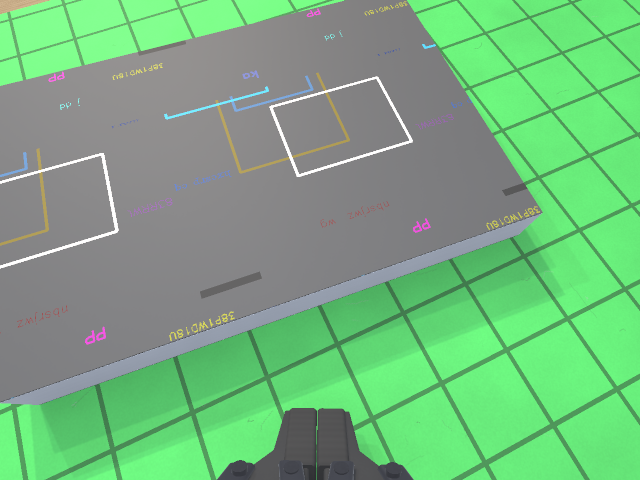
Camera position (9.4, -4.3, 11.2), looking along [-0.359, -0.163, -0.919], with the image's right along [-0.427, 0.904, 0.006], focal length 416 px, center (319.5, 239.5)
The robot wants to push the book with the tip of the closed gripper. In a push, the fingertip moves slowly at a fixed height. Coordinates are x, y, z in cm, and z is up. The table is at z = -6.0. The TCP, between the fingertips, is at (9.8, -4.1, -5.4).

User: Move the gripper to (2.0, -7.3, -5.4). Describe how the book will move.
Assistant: It slides, and turns counterclockwise by about 10° (seen from above).
